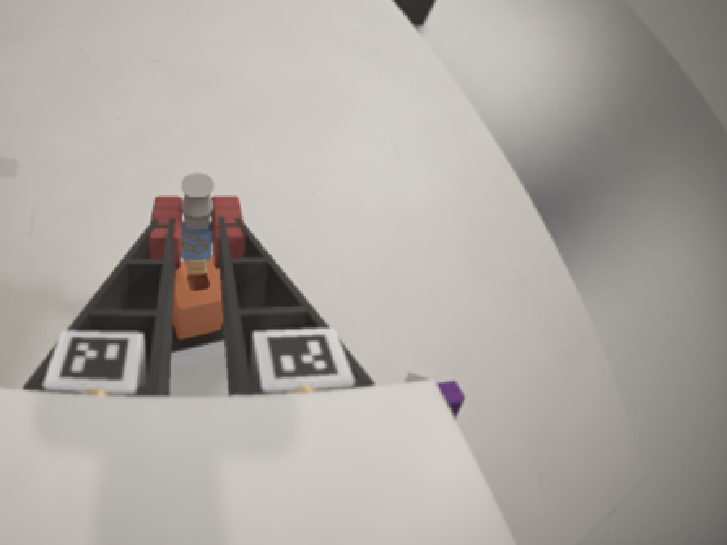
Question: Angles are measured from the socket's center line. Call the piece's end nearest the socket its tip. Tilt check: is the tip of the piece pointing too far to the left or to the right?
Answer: right
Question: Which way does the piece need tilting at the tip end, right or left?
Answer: Left
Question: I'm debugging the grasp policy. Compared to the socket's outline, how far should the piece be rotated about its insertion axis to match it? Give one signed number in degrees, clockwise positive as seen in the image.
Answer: -15.0°
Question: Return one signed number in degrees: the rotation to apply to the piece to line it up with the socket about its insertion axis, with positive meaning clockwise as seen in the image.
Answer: -15.0
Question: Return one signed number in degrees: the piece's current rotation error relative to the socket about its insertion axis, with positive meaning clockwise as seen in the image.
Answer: 15.0
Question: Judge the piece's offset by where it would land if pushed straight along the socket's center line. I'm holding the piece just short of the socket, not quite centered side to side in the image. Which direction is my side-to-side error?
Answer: Leftward.
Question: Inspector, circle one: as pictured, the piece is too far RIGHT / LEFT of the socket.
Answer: Left
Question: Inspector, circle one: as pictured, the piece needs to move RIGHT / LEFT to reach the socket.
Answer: Right
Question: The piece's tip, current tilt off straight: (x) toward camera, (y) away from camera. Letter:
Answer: x
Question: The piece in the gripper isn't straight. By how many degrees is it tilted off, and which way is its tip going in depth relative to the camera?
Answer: 1.7°, tip toward the camera
